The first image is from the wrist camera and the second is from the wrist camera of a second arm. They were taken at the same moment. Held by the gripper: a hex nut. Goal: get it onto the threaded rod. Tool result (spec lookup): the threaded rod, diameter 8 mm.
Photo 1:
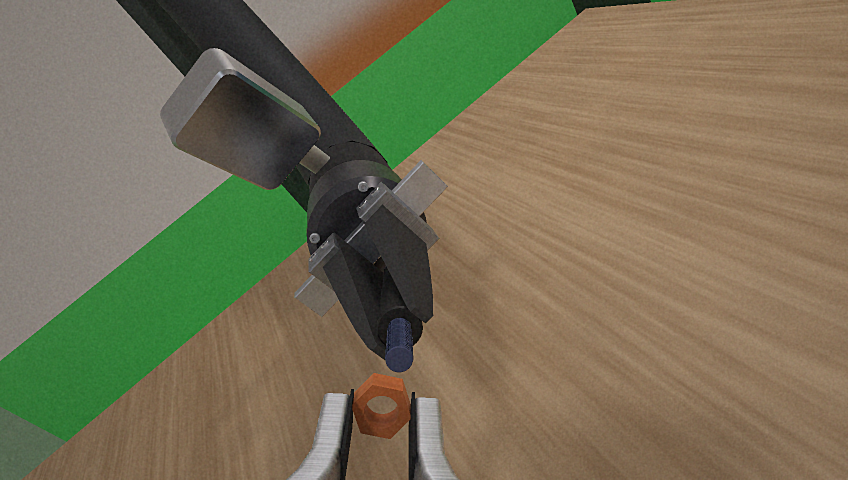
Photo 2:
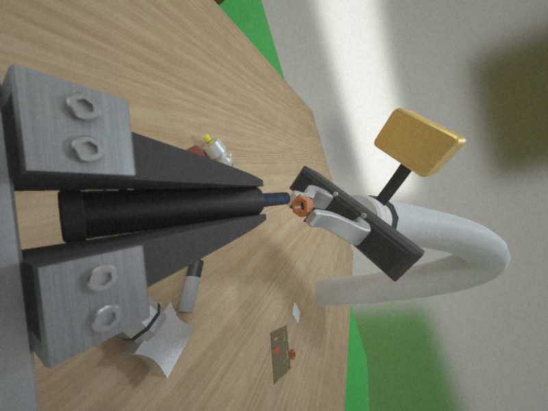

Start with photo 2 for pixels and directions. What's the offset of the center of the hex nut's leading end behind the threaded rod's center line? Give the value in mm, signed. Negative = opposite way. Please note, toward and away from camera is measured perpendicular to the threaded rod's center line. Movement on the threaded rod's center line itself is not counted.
0.5

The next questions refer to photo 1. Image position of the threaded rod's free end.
(399, 359)

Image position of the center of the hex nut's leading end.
(382, 398)

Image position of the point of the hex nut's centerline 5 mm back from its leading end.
(381, 408)

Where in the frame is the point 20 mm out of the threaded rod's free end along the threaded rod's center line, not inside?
(398, 395)

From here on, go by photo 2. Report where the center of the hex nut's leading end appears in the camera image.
(299, 206)

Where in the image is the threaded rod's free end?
(286, 198)

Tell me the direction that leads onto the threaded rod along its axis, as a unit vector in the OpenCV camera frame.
[-0.71, 0.08, -0.70]

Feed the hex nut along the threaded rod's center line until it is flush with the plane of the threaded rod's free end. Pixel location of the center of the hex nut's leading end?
(286, 208)

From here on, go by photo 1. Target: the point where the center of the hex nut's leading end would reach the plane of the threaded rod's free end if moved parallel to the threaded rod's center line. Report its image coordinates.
(384, 376)
